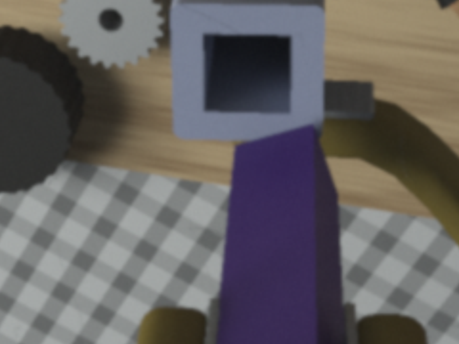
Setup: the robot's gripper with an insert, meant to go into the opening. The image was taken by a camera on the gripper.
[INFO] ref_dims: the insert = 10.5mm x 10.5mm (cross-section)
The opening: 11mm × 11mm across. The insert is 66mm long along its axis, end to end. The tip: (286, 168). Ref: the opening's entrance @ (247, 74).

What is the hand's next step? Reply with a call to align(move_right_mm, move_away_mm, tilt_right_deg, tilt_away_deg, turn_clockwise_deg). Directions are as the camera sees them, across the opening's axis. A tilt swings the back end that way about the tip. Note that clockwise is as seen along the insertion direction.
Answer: align(-5.6, -12.9, 0, 4, 19)
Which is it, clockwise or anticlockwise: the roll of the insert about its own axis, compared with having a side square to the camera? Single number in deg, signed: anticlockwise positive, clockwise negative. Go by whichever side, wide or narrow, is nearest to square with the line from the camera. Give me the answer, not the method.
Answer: 19
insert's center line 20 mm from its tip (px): (284, 246)
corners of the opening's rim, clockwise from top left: (202, 33), (291, 35), (290, 113), (204, 111)
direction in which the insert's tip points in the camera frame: [0.11, -0.36, 0.93]
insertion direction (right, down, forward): [0.11, -0.41, 0.90]
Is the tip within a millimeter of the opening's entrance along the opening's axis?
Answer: yes
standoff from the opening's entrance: 1 mm
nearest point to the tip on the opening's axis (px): (247, 76)
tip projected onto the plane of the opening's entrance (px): (286, 166)
